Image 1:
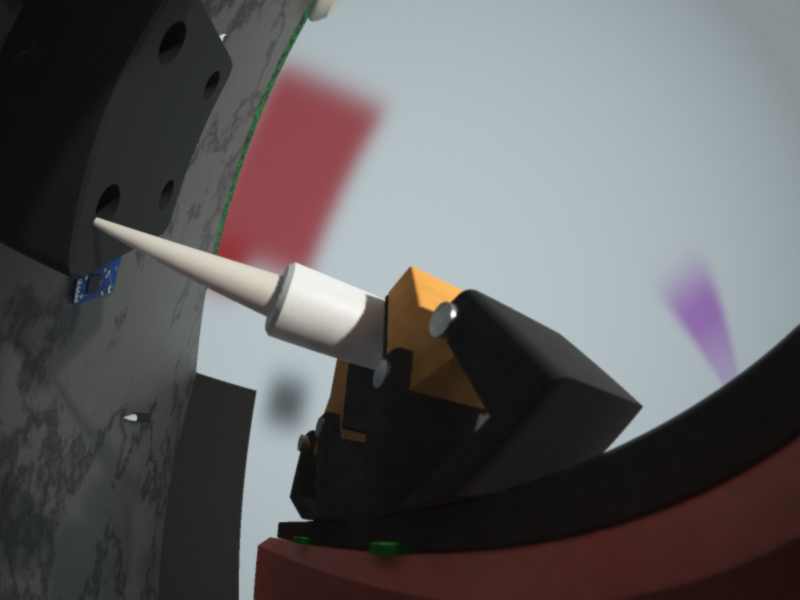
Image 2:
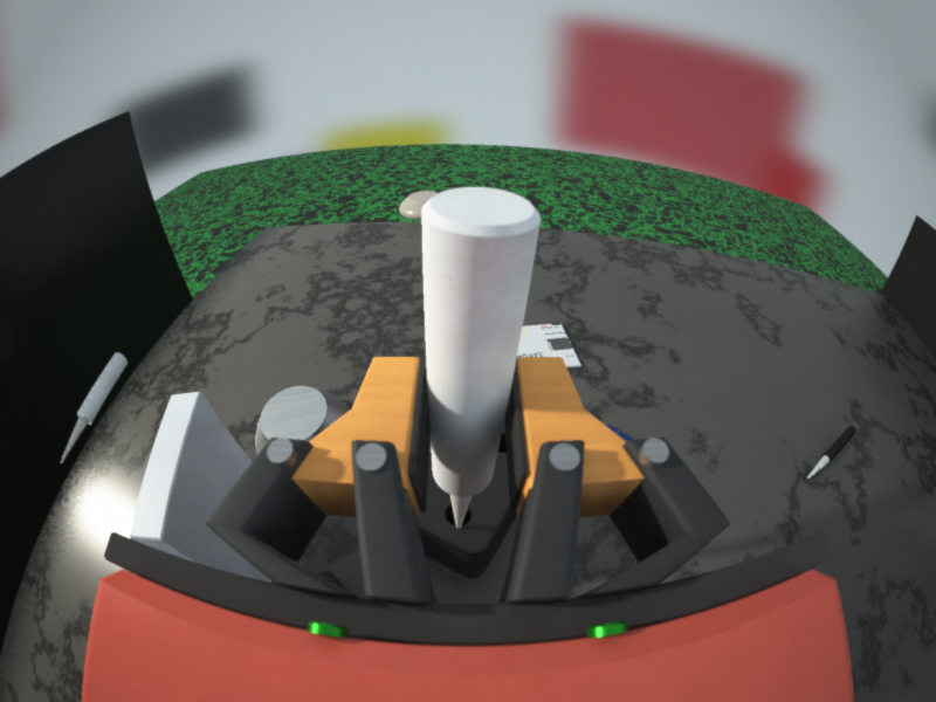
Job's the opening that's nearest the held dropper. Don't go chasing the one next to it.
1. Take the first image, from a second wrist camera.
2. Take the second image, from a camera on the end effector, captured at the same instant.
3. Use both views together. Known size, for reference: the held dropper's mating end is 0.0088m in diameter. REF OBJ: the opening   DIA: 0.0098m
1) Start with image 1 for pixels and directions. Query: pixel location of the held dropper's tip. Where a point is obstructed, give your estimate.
x=95, y=221
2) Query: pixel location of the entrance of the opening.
x=107, y=206
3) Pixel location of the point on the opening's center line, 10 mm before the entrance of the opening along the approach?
x=144, y=220
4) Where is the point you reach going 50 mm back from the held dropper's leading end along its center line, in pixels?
x=310, y=309
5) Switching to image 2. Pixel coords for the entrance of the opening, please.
x=458, y=513
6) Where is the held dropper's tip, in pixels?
x=458, y=526
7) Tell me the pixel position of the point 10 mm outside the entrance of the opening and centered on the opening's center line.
x=457, y=502
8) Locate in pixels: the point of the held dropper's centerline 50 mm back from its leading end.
x=463, y=456
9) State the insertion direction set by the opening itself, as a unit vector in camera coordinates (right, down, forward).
[0.00, 0.73, 0.69]
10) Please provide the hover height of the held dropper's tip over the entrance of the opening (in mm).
0.2 mm
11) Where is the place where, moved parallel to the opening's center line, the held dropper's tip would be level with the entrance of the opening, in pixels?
x=458, y=526
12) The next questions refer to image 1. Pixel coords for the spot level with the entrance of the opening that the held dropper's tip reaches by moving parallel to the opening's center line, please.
x=95, y=221
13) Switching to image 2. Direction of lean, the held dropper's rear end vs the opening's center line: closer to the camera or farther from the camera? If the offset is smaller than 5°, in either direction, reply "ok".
ok
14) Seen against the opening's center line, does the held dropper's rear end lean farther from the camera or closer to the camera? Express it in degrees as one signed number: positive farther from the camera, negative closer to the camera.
-1
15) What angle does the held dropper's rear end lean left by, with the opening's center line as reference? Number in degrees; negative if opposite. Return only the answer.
-3
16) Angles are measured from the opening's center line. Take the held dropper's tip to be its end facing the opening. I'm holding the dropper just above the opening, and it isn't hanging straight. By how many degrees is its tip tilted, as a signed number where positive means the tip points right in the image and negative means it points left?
-3°
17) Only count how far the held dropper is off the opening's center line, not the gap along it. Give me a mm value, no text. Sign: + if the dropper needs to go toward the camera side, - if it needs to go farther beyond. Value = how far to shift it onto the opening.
-4.9
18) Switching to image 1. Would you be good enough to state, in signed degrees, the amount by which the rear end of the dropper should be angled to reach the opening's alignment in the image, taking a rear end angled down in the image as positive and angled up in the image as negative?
-2°
